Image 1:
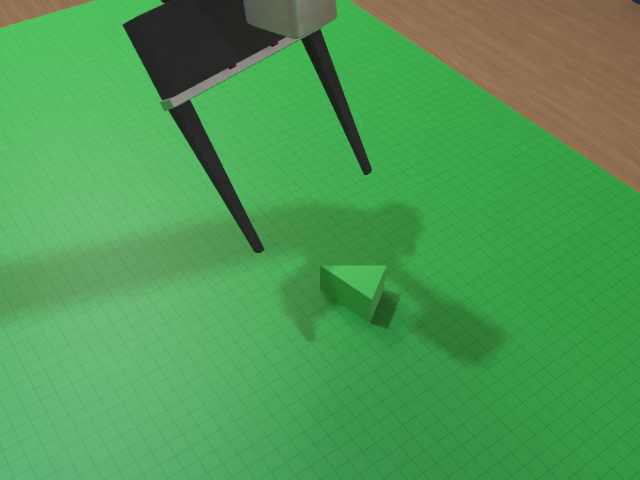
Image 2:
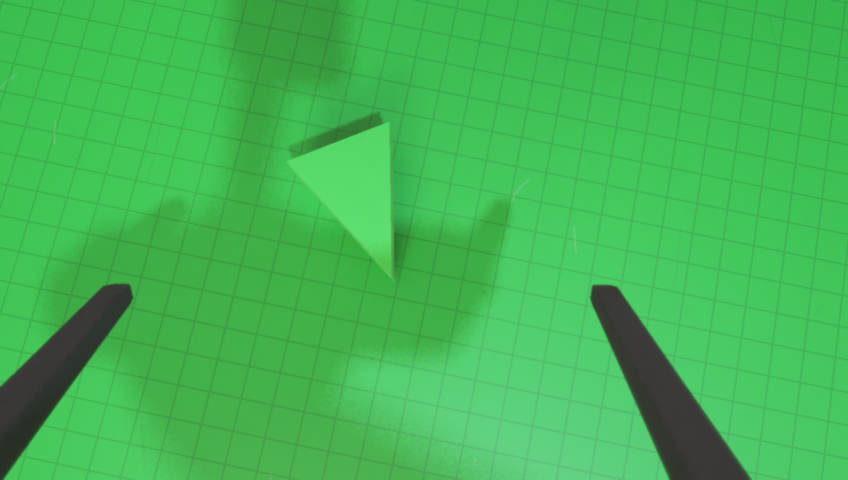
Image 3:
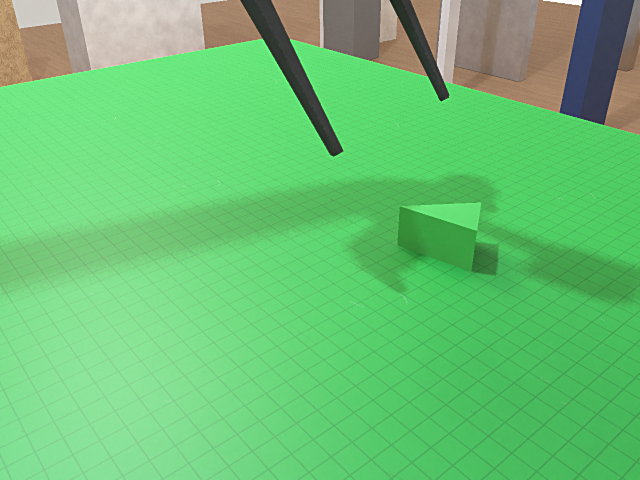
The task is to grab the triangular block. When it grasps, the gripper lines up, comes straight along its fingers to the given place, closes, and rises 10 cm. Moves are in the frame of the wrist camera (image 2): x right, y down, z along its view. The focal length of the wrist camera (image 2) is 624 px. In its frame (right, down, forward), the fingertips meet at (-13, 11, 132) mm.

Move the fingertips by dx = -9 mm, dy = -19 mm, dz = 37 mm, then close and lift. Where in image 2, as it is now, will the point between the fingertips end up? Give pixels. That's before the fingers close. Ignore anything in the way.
(340, 211)

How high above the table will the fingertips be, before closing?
35 mm

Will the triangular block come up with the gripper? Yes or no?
No

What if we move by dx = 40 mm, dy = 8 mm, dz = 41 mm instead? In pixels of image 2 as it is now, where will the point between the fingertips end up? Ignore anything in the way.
(522, 309)

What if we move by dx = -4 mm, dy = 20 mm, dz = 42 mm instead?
(364, 351)
